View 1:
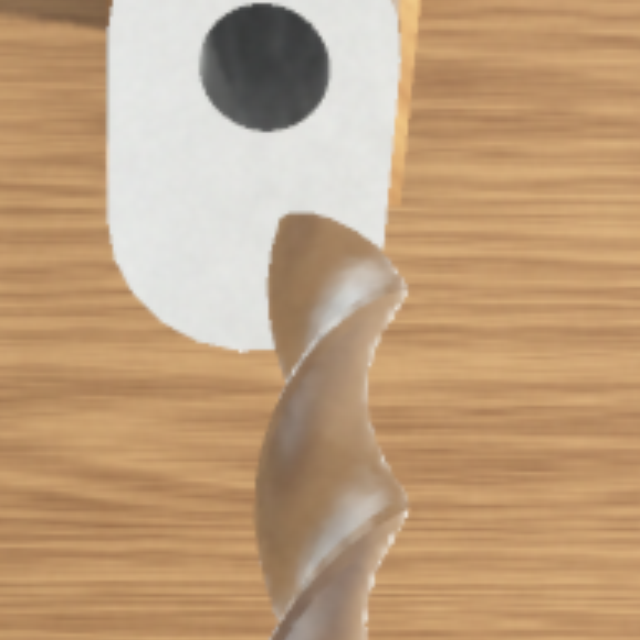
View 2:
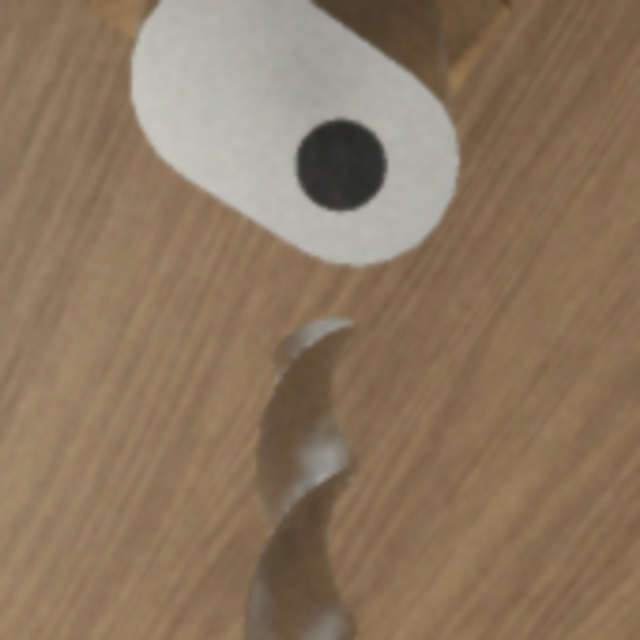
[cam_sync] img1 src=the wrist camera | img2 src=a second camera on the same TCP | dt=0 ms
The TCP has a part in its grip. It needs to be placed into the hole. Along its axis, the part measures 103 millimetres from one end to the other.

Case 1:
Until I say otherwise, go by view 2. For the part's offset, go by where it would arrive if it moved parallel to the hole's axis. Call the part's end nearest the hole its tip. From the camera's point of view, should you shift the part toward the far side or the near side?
The near side
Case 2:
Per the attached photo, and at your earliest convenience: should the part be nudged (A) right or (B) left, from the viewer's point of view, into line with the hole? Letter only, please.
A
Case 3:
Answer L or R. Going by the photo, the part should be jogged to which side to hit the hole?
R
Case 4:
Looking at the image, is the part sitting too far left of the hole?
Yes
